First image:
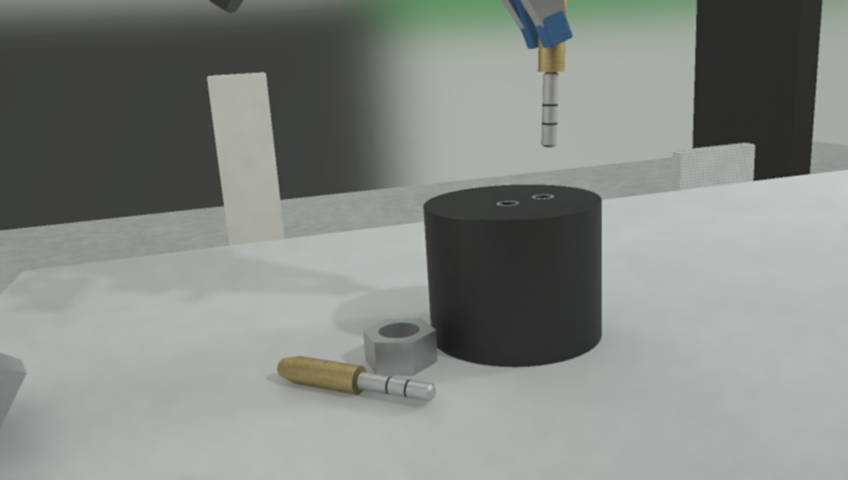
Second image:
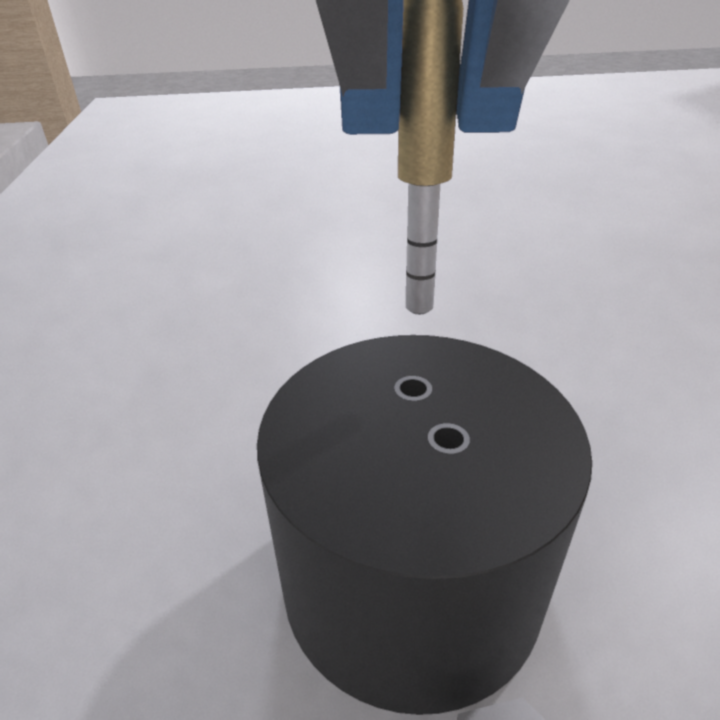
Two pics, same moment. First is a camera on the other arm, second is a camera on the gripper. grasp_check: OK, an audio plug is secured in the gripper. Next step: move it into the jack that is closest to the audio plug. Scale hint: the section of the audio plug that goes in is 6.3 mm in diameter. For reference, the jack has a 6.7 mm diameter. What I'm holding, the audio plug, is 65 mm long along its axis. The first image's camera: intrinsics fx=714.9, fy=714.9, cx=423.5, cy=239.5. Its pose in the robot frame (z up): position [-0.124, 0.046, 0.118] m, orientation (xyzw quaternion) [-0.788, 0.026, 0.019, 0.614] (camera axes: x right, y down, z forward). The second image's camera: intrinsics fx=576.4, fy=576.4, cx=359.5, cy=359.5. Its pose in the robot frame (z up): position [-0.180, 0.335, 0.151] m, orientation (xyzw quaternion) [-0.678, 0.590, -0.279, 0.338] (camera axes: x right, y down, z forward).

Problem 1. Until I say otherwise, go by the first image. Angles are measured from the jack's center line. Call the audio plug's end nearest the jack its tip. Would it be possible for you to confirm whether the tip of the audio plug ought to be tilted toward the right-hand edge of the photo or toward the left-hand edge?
It ought to be tilted toward the right-hand edge.
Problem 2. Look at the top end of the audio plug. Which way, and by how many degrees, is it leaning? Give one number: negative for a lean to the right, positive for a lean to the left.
-2.8°
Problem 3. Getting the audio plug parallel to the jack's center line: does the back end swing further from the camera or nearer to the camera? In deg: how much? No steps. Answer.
Nearer, 1.1°
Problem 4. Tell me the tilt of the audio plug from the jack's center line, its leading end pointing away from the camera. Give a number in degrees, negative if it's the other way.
-1.1
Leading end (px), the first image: (548, 146)
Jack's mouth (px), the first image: (542, 196)
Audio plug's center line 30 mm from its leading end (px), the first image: (551, 71)
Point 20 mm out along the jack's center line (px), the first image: (541, 149)
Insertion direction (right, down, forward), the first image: [0.06, 0.97, 0.24]
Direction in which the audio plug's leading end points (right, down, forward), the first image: [0.01, 0.97, 0.23]
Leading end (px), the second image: (419, 309)
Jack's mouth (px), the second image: (413, 388)
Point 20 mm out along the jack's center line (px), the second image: (416, 319)
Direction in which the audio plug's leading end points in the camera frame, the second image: [0.02, 0.82, 0.57]
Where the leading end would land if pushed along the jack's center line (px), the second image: (415, 380)
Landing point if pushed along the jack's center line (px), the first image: (549, 196)
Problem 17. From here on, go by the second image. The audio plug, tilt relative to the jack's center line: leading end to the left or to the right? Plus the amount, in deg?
Right, 0.5°
